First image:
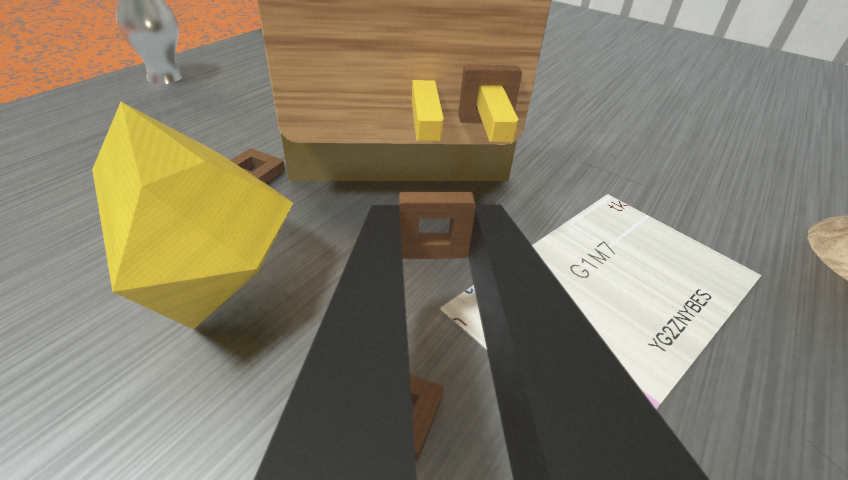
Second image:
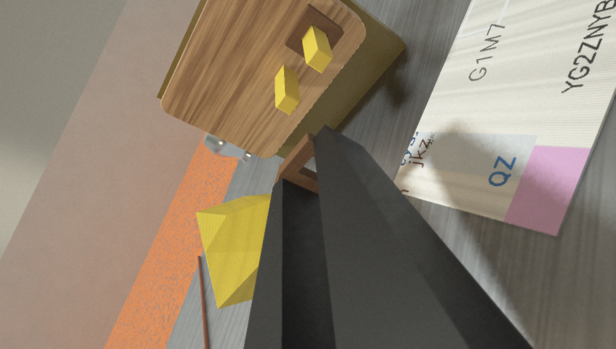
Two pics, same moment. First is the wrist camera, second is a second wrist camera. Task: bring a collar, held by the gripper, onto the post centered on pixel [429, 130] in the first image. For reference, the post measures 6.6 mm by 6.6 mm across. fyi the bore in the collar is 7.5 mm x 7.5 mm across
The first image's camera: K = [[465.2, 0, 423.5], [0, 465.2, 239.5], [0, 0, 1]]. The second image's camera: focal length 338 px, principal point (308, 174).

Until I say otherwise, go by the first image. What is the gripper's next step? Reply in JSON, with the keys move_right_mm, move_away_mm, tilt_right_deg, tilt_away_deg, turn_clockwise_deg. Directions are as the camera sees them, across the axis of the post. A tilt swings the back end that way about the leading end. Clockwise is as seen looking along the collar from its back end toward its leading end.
{"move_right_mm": 2.3, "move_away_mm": -9.0, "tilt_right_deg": 0, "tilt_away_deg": 0, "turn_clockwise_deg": 0}
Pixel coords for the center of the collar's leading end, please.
(433, 220)
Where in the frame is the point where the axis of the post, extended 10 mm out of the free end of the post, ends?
(433, 151)
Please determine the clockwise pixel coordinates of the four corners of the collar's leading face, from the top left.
(399, 190), (473, 191), (465, 246), (397, 246)
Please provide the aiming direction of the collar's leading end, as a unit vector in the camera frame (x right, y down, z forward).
[-0.07, -0.66, 0.75]
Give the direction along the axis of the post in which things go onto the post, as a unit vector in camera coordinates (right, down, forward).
[-0.07, -0.66, 0.75]
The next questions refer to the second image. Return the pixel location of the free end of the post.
(287, 105)
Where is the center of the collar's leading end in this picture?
(313, 160)
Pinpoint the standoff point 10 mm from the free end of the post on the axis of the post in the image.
(288, 120)
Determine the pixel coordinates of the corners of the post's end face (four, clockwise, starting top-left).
(285, 95), (298, 103), (290, 114), (277, 107)
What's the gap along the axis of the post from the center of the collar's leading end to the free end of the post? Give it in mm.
25.0 mm
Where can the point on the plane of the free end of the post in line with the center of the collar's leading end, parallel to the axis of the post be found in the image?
(308, 118)
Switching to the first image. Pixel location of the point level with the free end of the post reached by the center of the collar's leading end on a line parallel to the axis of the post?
(425, 162)
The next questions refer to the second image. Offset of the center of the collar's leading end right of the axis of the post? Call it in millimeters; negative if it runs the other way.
6.9
